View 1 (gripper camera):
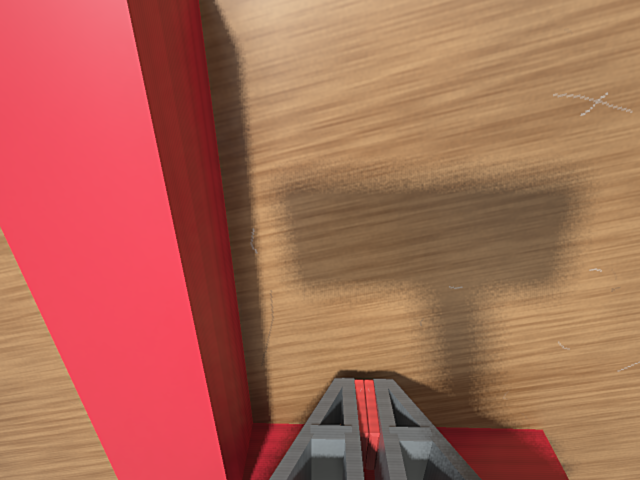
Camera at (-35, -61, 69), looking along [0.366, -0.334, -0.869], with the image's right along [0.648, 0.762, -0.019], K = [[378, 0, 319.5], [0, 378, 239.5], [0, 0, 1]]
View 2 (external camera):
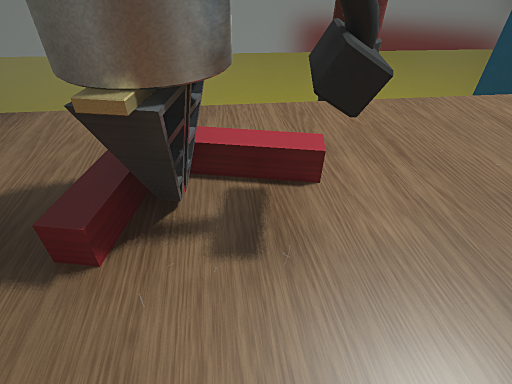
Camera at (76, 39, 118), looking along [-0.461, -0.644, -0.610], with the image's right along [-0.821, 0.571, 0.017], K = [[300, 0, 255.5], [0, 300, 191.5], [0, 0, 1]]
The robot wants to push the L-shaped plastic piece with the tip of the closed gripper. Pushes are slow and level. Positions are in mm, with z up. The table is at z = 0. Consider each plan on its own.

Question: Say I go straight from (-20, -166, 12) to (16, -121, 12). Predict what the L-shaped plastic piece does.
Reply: It slides along with almost no turn.

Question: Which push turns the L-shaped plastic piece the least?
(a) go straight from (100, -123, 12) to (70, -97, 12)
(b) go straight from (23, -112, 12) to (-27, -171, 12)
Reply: (b)

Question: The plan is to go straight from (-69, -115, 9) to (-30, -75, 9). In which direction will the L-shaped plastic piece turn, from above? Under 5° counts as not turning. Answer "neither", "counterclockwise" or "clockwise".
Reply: clockwise

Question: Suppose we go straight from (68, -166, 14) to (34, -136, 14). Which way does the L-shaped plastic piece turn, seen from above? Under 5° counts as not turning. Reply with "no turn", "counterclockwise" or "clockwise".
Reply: no turn

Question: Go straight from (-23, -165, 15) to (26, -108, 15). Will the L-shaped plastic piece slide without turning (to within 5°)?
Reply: Yes.

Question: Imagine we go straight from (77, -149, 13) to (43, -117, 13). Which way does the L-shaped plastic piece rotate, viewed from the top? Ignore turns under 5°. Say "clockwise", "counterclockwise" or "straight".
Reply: counterclockwise

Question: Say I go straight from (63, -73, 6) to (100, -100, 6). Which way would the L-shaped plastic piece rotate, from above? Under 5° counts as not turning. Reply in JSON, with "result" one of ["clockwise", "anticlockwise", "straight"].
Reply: {"result": "clockwise"}
